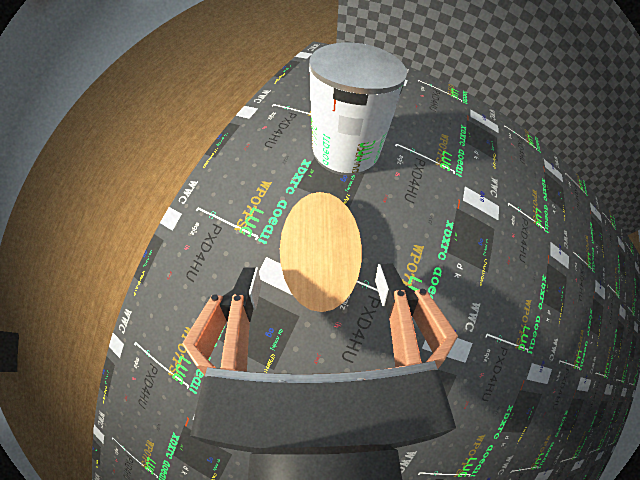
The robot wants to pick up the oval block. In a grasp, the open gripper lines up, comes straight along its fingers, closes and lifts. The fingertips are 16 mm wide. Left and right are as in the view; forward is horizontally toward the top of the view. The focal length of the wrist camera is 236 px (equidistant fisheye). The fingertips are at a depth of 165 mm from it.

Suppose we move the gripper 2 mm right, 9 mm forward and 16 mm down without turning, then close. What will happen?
It's held firmly, and lifts cleanly.
